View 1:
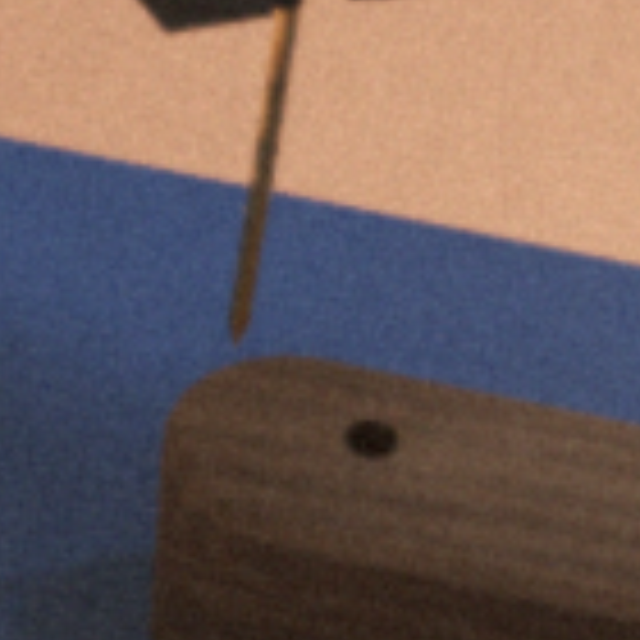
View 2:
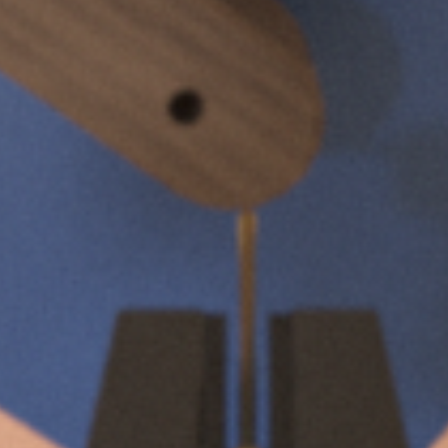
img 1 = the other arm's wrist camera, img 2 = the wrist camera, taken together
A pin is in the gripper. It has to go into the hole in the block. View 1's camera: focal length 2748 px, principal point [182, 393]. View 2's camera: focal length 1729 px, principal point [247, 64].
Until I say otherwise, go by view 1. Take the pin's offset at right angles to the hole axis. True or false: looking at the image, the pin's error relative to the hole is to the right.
False
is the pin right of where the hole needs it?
no
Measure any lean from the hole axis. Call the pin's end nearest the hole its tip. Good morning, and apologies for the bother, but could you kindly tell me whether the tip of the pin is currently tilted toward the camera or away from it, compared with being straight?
Toward
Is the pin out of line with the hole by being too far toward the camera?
No
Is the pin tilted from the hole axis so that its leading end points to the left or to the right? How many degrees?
Left, 3°
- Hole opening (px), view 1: [371, 439]
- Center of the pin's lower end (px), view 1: [235, 346]
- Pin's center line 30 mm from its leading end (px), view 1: [281, 53]
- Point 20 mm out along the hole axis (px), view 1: [397, 255]
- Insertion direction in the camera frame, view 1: [-0.06, 0.72, 0.69]
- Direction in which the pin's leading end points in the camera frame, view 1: [-0.11, 0.74, 0.67]
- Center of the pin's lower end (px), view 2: [247, 207]
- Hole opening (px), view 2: [186, 107]
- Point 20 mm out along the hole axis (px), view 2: [190, 170]
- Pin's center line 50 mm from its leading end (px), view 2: [247, 421]
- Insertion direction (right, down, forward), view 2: [-0.06, -0.31, 0.95]
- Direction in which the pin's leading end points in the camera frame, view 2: [0.00, -0.31, 0.95]
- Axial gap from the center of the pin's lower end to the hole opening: 2 mm
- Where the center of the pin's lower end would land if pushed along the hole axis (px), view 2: [246, 200]
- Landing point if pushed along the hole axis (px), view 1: [233, 367]
